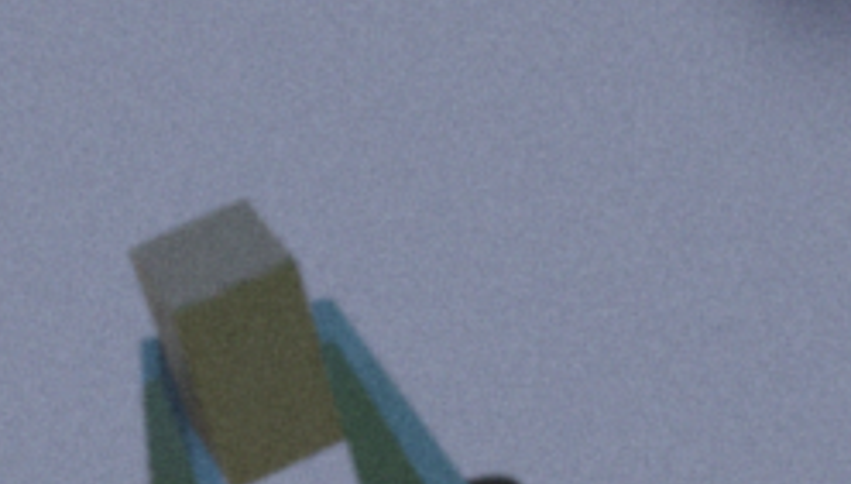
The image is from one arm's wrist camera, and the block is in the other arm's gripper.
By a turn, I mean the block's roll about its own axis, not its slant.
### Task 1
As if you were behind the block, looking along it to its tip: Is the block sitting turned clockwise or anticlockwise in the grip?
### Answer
Clockwise

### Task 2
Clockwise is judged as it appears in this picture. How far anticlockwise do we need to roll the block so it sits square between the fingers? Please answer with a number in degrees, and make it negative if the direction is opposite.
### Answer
-19
